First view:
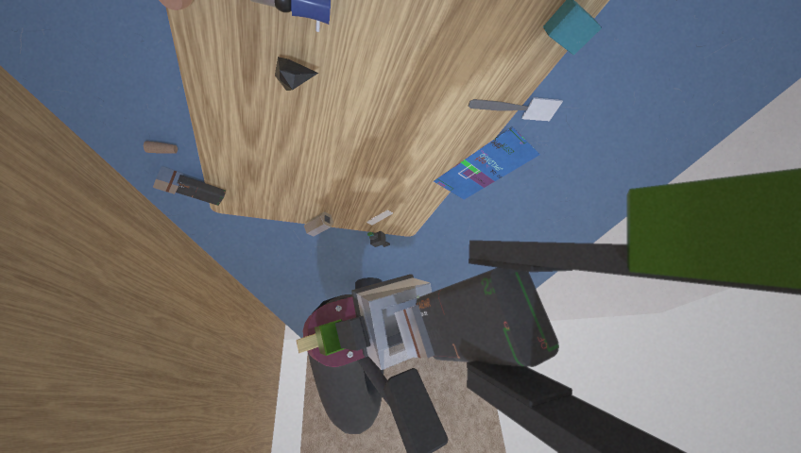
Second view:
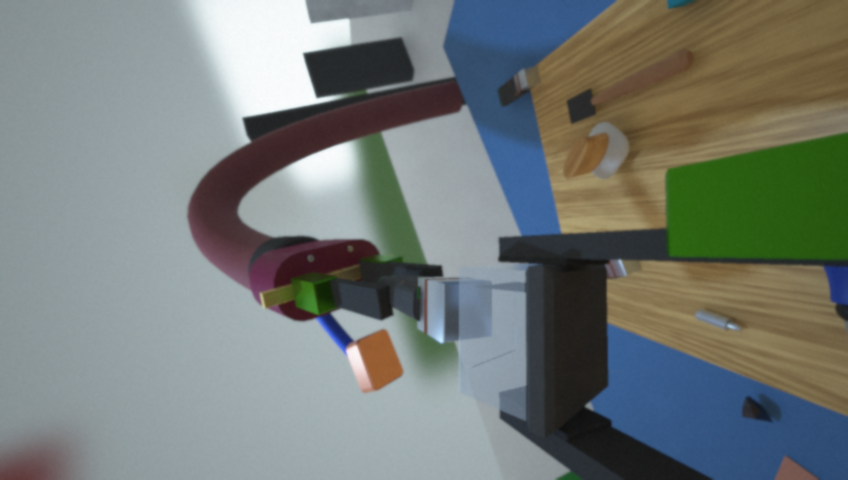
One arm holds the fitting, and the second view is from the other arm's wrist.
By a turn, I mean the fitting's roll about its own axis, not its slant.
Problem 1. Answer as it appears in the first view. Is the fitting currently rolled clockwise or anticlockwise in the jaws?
anticlockwise

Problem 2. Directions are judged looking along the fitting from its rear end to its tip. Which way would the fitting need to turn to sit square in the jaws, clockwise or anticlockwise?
clockwise

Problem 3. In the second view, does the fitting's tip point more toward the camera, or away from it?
toward

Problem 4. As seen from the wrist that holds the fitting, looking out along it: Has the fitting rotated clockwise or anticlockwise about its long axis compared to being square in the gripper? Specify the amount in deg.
anticlockwise, 14°

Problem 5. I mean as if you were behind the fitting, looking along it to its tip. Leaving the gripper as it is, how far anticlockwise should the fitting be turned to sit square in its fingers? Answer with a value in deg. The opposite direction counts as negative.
-14
